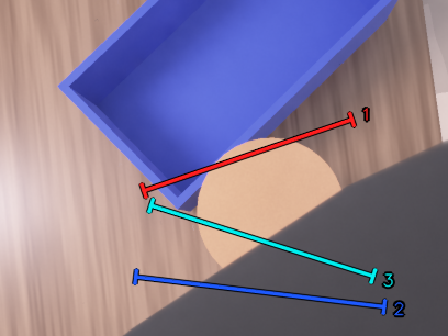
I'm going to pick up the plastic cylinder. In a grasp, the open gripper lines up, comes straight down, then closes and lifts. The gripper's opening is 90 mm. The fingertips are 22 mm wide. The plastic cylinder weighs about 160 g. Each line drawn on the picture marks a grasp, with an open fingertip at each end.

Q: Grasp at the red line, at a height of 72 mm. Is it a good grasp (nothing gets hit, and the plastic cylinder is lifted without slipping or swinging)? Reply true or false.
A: false
